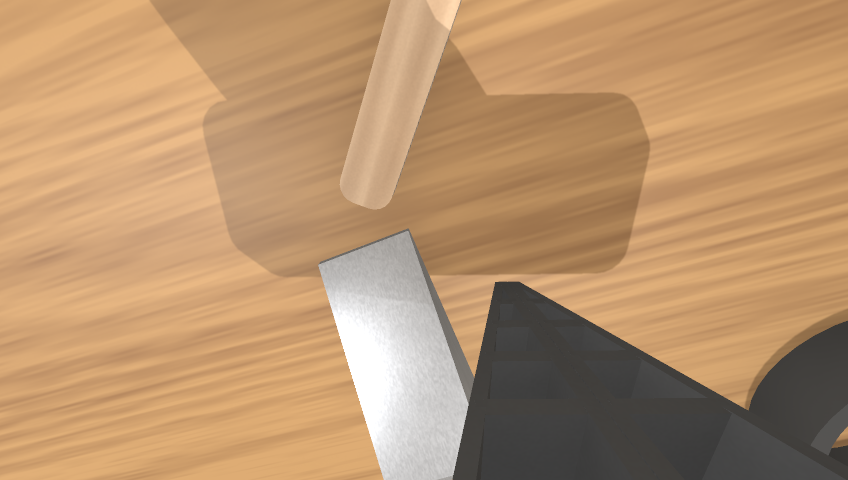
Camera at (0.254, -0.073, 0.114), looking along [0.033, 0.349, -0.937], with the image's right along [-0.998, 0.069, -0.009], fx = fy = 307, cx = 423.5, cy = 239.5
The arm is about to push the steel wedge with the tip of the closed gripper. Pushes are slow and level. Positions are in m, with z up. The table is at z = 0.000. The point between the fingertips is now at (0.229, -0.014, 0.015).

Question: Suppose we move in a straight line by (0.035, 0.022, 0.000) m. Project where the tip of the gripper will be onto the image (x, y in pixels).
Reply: (416, 345)

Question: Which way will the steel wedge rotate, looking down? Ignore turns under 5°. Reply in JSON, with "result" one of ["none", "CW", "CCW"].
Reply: {"result": "CCW"}

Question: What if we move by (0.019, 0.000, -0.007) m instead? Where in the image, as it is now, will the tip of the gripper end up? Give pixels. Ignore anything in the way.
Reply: (452, 285)

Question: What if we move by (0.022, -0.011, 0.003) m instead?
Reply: (445, 271)

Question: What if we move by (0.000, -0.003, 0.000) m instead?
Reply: (506, 285)

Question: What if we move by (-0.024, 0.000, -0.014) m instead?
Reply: (557, 270)
